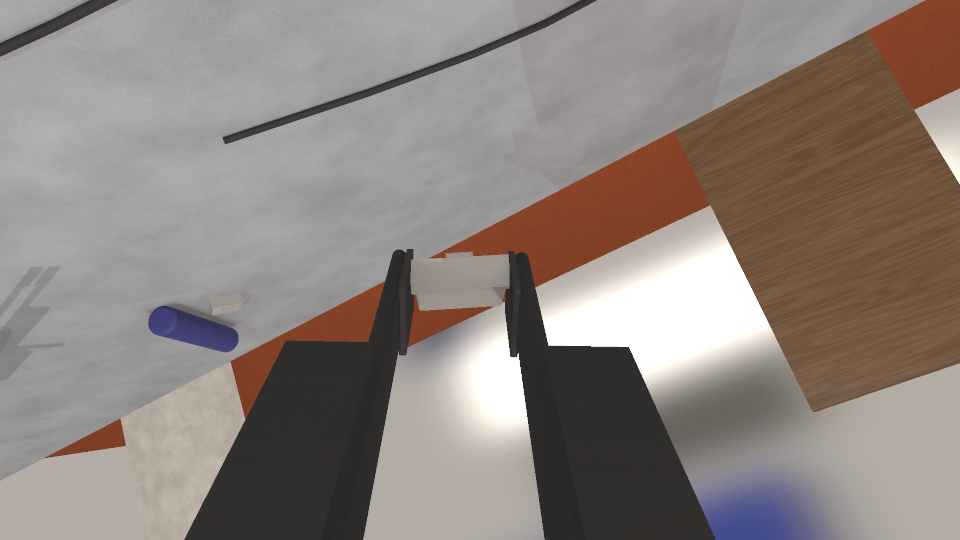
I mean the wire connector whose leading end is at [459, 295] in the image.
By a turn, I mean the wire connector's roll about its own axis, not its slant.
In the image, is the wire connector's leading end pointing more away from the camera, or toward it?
away
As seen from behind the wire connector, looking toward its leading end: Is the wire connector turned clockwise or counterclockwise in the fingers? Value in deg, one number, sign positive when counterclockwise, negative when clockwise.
5
